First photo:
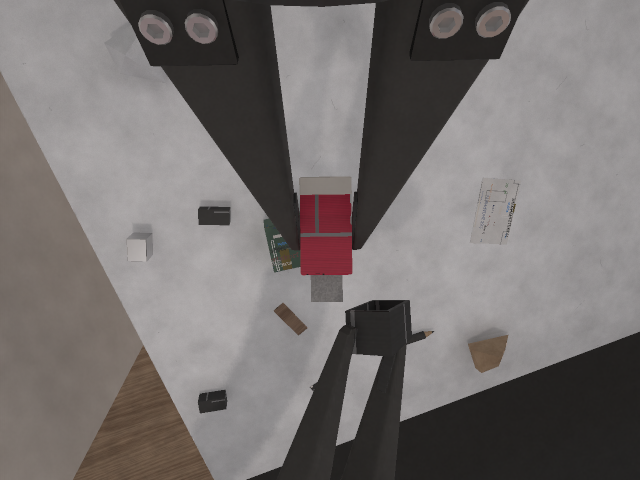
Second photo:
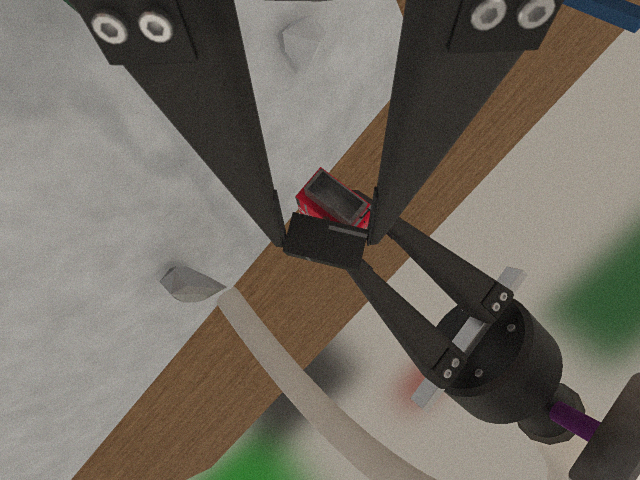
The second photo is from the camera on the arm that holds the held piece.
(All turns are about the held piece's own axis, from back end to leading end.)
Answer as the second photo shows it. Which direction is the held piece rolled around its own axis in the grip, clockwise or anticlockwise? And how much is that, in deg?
clockwise, 15°
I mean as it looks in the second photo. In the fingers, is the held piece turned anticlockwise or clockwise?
clockwise
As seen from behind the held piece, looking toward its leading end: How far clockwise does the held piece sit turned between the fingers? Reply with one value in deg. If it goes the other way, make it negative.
15
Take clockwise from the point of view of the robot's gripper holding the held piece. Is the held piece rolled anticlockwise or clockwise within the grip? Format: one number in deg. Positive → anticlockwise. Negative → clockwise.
-15
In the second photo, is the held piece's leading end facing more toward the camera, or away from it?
away
